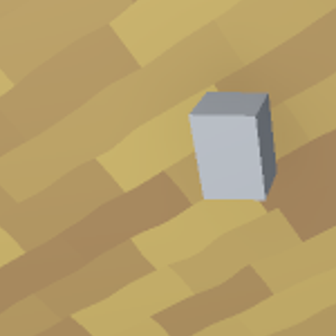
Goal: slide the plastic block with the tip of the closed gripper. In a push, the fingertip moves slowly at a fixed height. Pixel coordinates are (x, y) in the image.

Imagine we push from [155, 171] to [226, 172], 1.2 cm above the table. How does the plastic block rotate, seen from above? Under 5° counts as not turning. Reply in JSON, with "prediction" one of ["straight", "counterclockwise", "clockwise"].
{"prediction": "counterclockwise"}
